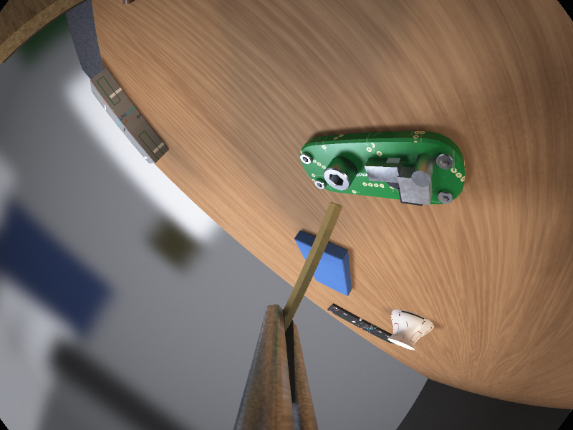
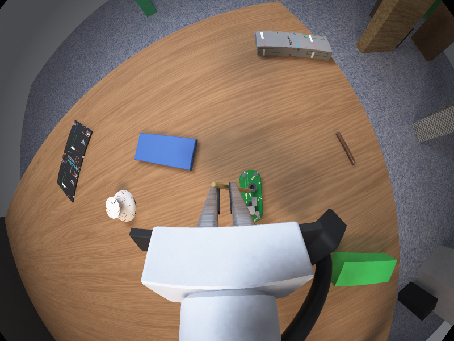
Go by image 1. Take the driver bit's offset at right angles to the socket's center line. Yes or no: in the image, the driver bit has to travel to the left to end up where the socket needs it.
Yes

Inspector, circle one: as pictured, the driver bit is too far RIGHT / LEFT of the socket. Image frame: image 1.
Right

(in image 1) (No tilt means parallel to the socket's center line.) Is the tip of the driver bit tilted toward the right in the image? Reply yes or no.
no

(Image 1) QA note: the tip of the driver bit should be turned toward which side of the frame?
Right

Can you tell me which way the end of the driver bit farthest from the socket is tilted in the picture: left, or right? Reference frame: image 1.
Right

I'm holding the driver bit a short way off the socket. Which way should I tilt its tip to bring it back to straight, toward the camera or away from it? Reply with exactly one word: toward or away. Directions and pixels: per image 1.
away

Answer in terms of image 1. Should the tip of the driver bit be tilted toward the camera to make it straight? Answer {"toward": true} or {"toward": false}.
{"toward": false}

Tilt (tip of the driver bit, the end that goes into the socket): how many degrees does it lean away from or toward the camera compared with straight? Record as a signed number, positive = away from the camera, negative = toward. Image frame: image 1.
-27.0°
